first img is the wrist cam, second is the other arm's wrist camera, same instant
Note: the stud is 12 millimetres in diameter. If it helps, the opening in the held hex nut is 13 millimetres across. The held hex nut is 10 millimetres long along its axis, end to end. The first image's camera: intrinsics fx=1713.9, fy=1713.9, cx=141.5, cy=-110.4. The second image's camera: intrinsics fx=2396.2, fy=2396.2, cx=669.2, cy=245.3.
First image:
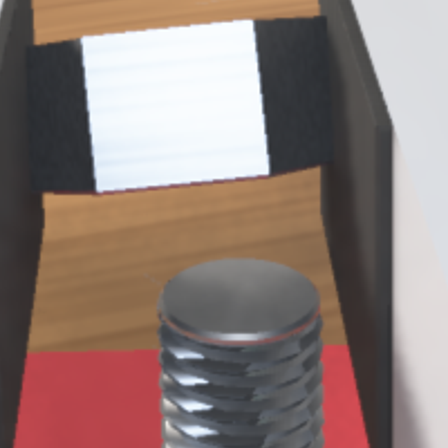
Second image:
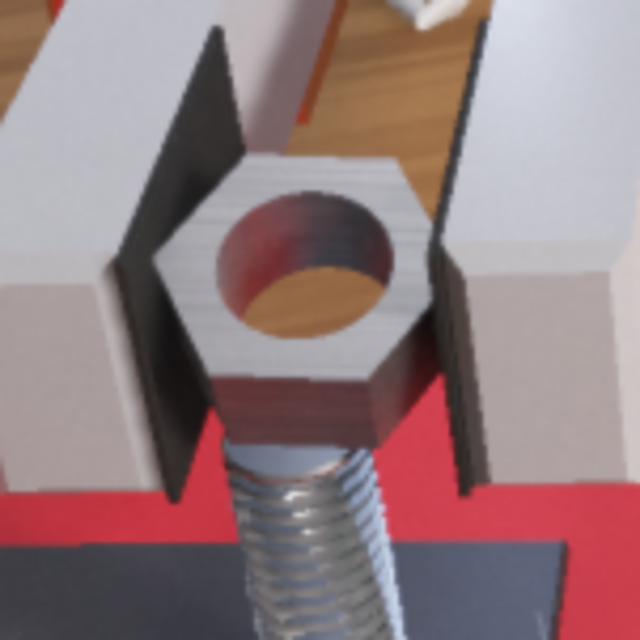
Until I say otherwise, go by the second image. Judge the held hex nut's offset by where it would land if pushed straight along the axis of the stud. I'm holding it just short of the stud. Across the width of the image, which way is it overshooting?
To the right.

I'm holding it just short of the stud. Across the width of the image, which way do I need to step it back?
To the left.

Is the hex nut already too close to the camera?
Yes

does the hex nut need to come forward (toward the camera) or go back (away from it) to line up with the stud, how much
back, 1 mm

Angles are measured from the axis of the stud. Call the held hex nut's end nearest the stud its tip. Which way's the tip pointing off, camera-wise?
Away from the camera.
